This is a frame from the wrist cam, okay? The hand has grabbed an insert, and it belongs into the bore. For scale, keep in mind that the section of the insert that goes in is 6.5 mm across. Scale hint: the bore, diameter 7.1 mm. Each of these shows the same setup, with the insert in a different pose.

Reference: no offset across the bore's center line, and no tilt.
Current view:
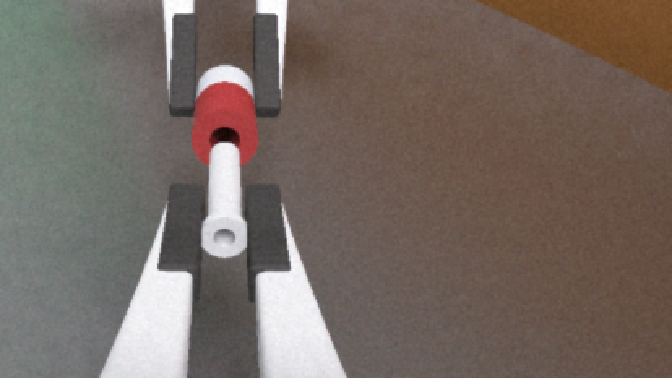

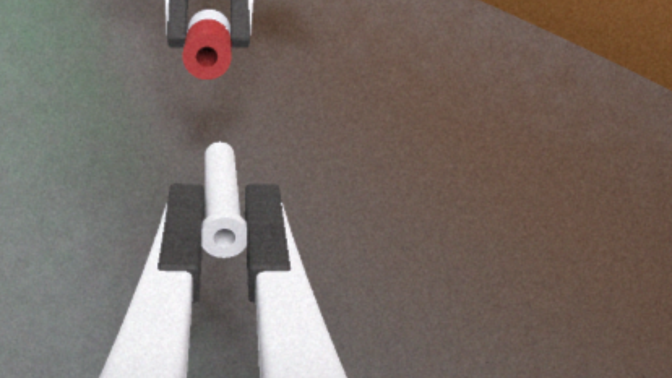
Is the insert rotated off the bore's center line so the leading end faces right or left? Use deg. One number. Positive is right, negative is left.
-2
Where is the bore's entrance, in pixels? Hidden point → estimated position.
(206, 56)
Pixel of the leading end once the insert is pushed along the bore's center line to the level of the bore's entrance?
(221, 57)

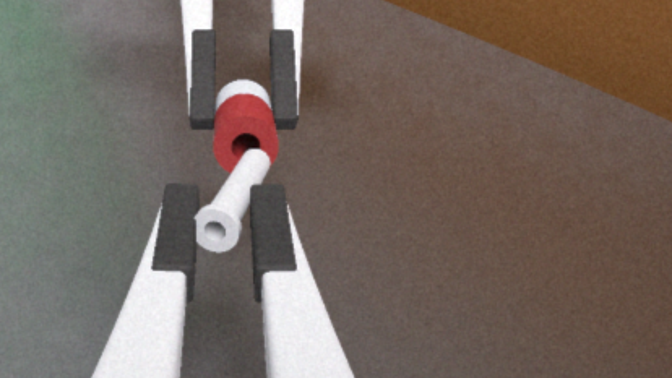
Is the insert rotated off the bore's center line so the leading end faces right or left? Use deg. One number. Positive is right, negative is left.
15
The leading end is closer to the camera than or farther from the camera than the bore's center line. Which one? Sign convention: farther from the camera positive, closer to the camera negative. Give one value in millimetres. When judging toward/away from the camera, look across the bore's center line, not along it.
-0.7
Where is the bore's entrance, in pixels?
(246, 146)
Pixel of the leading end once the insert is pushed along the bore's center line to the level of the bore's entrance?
(253, 143)

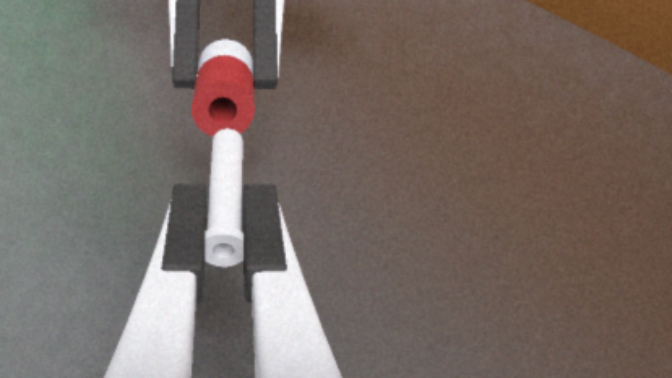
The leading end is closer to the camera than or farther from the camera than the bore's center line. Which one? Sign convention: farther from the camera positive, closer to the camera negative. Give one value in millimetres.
-1.6
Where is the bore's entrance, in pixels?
(222, 110)
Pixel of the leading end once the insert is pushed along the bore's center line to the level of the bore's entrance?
(229, 104)

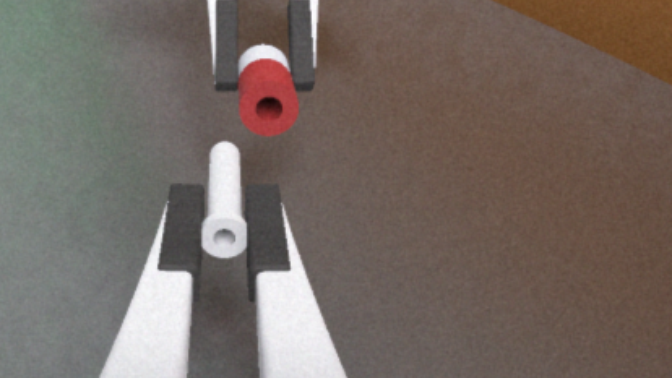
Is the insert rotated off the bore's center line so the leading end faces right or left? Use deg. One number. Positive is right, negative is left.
0
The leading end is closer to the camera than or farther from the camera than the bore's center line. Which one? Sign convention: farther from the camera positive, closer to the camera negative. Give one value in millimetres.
-1.5
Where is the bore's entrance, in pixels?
(269, 109)
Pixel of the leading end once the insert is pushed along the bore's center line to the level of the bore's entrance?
(225, 107)

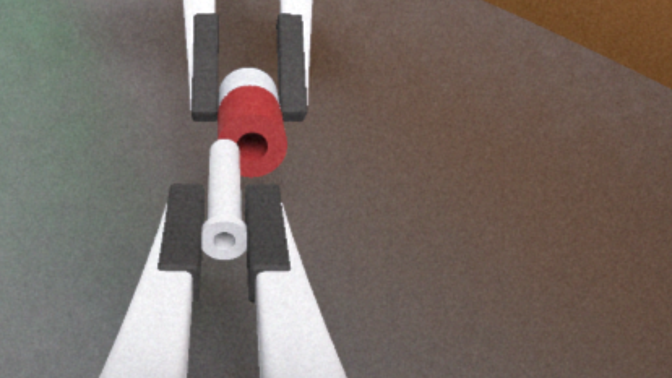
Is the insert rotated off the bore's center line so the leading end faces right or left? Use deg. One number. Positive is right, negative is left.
0
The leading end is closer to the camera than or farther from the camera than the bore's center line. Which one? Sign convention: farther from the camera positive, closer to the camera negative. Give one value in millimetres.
0.5
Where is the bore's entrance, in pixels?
(252, 146)
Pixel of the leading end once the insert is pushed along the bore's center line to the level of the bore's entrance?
(224, 149)

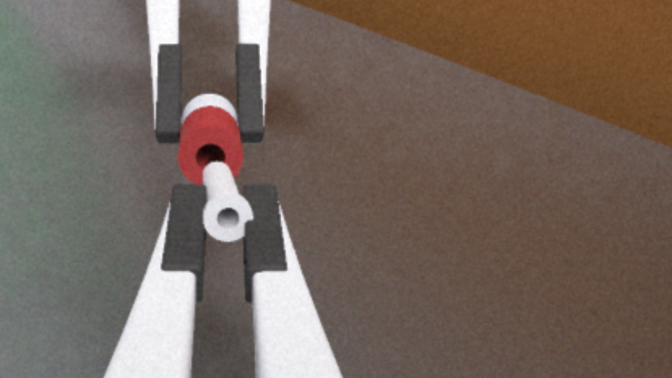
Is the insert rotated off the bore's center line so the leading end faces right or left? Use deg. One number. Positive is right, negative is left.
-3
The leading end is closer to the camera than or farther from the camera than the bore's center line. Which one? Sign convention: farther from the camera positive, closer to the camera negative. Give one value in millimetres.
0.7
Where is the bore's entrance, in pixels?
(210, 157)
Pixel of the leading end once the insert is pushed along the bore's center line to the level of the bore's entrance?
(216, 159)
